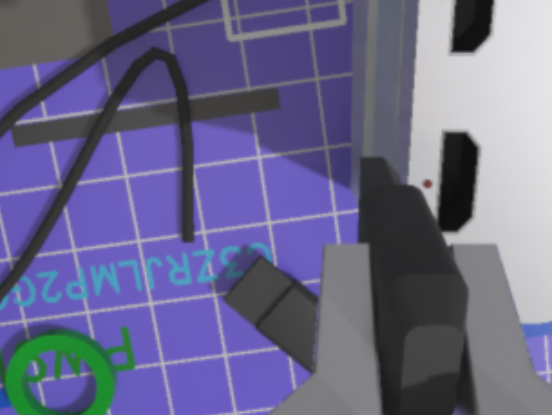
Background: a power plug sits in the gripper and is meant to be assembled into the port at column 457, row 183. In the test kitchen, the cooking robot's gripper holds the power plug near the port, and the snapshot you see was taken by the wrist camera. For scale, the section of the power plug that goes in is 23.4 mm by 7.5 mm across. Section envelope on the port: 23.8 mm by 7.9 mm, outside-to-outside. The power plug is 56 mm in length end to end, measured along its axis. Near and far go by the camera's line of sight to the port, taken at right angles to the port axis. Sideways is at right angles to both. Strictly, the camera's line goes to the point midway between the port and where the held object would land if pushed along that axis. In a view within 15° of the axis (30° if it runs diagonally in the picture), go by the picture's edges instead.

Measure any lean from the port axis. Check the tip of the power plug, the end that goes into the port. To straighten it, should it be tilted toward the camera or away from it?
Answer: Away from it

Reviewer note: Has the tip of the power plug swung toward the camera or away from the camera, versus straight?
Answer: The tip has swung 1.5° toward the camera.

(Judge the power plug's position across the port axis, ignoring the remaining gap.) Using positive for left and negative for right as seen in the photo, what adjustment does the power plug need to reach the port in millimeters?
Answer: -18 mm

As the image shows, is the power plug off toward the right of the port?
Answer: No

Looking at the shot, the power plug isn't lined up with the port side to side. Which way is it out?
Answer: Left

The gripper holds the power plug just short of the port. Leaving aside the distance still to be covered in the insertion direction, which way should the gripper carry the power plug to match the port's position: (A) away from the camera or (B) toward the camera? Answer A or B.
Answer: A

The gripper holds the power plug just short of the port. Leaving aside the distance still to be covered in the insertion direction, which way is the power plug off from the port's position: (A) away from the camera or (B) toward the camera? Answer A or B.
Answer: B
